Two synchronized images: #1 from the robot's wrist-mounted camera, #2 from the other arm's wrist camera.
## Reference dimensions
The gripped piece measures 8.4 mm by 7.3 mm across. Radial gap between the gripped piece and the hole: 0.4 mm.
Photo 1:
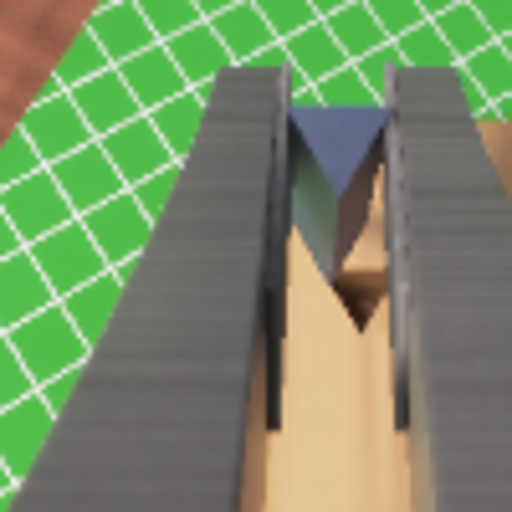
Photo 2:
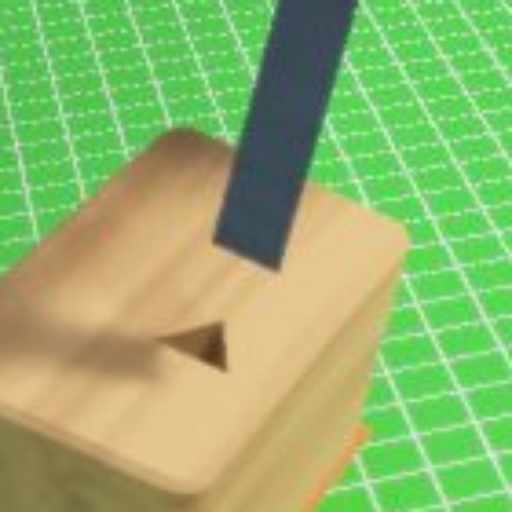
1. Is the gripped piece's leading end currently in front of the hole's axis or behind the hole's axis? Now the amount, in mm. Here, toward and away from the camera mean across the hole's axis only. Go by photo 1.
0.2 mm in front

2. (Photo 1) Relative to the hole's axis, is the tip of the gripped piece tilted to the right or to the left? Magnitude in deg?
1° left

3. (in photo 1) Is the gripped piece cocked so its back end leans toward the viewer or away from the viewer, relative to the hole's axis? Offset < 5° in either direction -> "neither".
Toward

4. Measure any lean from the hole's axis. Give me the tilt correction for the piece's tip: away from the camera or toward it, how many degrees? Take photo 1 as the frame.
Toward the camera, 11°

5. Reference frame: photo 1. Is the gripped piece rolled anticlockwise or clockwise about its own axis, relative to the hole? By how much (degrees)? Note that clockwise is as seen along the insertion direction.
1° clockwise
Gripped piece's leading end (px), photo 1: (329, 245)
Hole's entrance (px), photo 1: (360, 290)
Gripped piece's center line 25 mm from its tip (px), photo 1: (333, 206)
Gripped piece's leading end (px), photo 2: (253, 252)
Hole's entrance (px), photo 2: (201, 344)
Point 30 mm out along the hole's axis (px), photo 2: (245, 137)
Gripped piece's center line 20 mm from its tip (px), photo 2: (299, 93)
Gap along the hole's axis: 16.0 mm
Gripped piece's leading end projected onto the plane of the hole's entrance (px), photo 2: (230, 357)
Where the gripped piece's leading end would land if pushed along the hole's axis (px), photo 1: (329, 290)
